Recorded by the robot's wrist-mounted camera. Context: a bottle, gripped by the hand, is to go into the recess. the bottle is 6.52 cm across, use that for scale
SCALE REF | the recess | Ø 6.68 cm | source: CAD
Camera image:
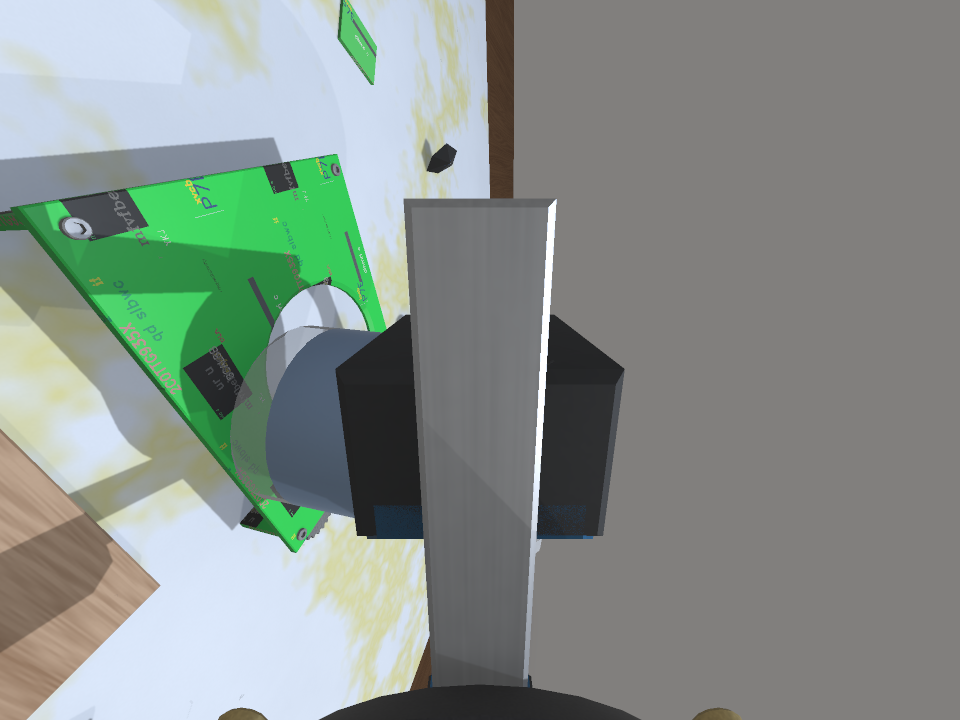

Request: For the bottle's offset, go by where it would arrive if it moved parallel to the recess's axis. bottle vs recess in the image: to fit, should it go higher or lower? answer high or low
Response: high

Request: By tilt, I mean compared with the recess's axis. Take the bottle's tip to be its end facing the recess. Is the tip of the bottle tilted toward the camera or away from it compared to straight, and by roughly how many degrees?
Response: Toward the camera, 4°

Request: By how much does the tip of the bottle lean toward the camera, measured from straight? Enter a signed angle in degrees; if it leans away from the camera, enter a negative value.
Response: 4°

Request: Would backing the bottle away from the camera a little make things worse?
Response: No

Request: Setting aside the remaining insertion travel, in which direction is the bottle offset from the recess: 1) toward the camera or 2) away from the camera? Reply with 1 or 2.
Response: 1
